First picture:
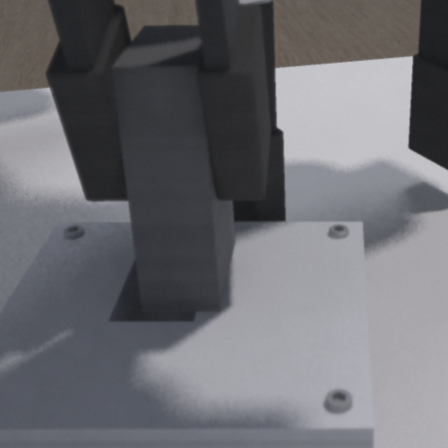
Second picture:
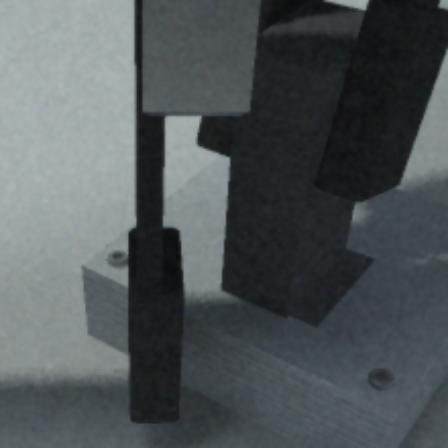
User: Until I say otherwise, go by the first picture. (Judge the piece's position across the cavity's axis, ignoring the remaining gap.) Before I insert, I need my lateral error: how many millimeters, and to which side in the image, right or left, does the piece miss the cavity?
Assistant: 5.6 mm, right
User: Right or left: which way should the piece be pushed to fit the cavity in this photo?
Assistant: It should be pushed to the left.
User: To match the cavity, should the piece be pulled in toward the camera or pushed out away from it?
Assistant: Pulled in
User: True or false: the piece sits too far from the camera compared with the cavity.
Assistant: True
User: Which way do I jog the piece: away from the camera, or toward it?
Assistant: toward
